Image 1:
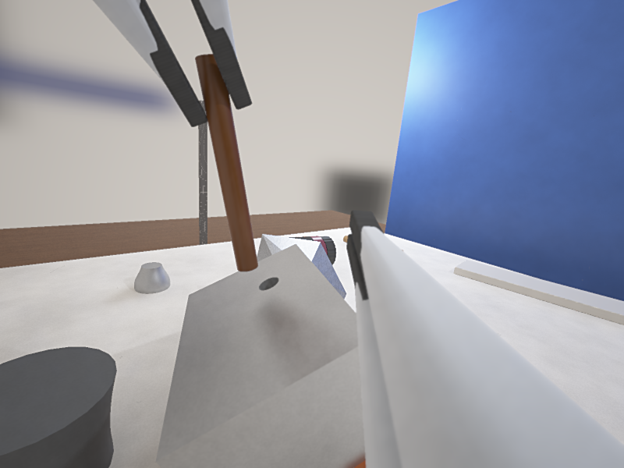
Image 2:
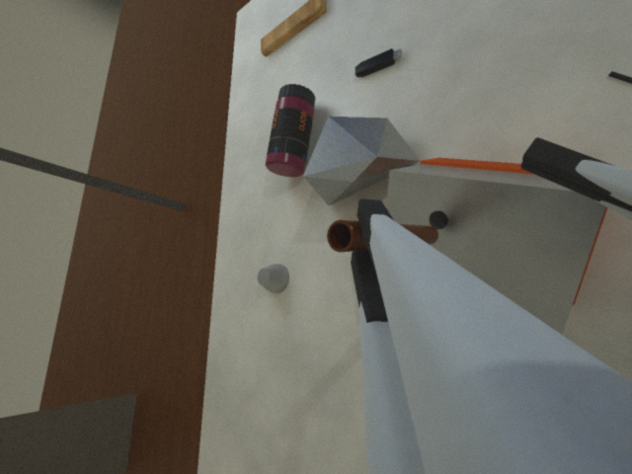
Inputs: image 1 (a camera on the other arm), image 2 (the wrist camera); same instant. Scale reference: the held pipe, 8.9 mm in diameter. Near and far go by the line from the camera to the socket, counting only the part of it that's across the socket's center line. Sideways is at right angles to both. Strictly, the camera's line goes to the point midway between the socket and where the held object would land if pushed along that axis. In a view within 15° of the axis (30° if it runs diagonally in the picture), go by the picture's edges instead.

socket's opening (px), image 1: [268, 283]
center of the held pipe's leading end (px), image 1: [247, 266]
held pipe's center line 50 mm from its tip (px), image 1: [225, 144]
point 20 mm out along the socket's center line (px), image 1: [249, 245]
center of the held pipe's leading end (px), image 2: [428, 235]
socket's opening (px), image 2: [438, 220]
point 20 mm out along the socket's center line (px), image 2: [420, 229]
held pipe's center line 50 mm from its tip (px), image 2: [383, 235]
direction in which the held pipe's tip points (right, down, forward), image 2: [0.61, -0.01, 0.80]
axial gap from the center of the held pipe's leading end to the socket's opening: 11.9 mm
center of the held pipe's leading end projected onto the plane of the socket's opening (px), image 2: [438, 229]
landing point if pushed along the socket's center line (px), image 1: [259, 289]
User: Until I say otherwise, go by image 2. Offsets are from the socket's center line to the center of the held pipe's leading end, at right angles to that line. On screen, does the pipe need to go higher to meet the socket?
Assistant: Yes
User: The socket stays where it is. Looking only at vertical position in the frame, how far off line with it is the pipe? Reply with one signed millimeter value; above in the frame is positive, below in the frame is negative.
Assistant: -4.2 mm
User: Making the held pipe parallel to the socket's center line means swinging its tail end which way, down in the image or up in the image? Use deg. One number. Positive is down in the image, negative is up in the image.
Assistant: 9
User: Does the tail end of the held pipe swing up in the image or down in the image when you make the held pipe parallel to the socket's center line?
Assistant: down
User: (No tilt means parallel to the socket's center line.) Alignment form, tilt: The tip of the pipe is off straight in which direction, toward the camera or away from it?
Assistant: The tip is off straight by 12° away from the camera.
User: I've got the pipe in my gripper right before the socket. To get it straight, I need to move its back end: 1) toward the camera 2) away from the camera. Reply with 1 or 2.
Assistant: 2
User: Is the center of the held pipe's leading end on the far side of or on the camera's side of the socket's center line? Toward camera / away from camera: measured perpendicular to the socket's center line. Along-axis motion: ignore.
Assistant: far side
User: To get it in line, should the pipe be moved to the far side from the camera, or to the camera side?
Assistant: To the camera side, 2.4 mm.
